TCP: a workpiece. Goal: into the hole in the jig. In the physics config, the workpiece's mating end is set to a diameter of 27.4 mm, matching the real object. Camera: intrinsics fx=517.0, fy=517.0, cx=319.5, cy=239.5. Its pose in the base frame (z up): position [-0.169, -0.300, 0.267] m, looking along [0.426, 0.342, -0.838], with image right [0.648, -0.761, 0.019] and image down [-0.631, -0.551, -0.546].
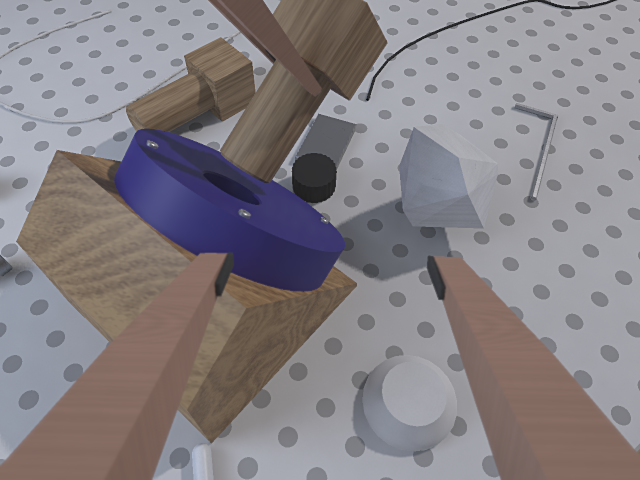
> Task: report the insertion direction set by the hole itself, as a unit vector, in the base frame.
[-0.76, 0.00, -0.65]
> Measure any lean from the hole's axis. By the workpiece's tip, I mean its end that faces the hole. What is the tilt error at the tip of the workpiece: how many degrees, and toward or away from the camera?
5° toward the camera
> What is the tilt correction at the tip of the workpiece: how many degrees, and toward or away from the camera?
5° away from the camera
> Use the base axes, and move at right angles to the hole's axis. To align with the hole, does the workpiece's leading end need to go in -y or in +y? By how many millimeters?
+y, 1.1 mm
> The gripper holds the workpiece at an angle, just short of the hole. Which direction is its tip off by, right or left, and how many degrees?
Left, 4 degrees
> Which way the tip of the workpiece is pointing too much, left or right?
It points too much to the left.
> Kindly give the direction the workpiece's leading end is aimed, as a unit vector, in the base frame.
[-0.82, 0.01, -0.57]
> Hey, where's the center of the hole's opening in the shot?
(232,187)
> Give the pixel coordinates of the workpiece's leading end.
(244,168)
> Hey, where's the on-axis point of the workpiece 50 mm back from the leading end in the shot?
(302,75)
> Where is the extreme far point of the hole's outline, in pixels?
(235,181)
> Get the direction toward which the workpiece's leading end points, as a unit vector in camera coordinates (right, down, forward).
[-0.55, 0.82, 0.13]
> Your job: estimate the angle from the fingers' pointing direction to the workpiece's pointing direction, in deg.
78°
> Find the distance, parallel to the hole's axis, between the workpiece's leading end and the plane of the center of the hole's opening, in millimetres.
11.0 mm
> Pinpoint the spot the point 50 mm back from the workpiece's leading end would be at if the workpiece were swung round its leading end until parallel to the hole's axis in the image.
(296,70)
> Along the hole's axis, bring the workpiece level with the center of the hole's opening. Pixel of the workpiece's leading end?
(233,188)
